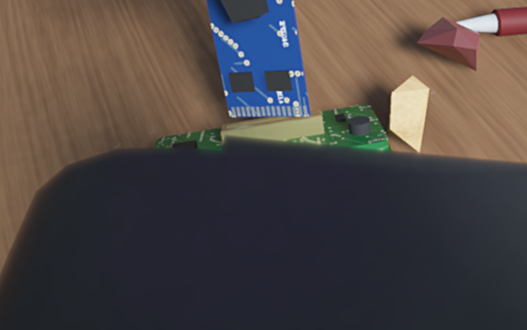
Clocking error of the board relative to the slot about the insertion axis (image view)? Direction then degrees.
CW 22.7 deg
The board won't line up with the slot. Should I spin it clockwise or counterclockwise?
Spin it 22.7° counterclockwise.
